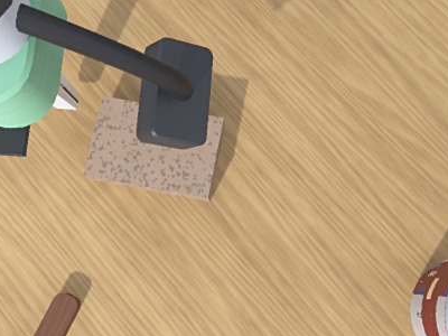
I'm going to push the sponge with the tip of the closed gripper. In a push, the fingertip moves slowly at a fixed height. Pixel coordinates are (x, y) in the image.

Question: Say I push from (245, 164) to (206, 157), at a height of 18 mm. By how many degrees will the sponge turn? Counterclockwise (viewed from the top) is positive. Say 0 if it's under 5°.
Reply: 0
